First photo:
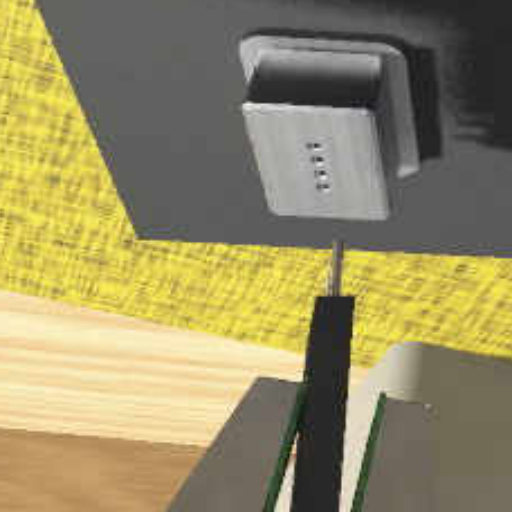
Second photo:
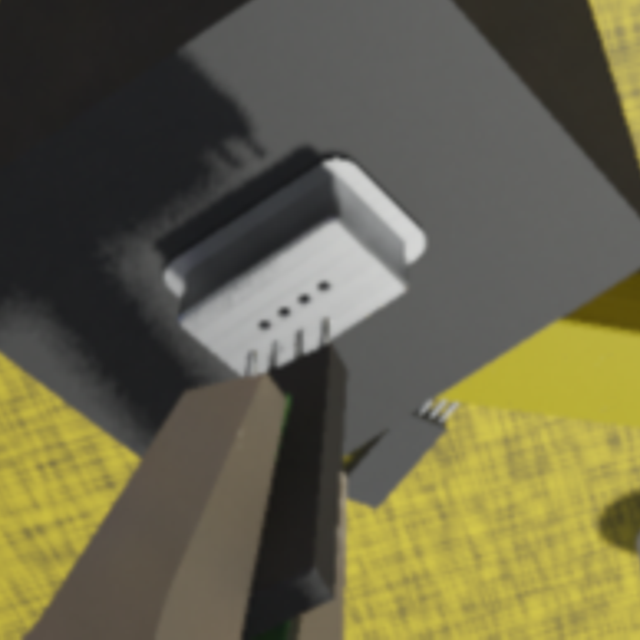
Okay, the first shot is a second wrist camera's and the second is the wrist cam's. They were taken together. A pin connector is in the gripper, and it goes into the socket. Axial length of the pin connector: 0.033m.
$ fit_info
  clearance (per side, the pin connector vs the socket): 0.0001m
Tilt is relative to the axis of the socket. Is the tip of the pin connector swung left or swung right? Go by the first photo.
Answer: It's swung left.
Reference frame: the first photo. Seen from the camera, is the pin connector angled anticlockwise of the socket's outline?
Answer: No
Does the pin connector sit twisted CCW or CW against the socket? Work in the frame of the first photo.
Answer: It sits twisted 12° CW.
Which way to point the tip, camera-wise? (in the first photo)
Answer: Away from the camera.
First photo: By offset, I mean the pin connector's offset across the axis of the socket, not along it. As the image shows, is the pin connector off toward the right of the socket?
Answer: Yes
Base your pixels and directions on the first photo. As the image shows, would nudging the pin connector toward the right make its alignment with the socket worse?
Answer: Yes
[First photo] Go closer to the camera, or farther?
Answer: Closer.
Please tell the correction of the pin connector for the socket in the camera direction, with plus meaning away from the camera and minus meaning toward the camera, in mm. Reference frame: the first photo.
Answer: -1.6 mm
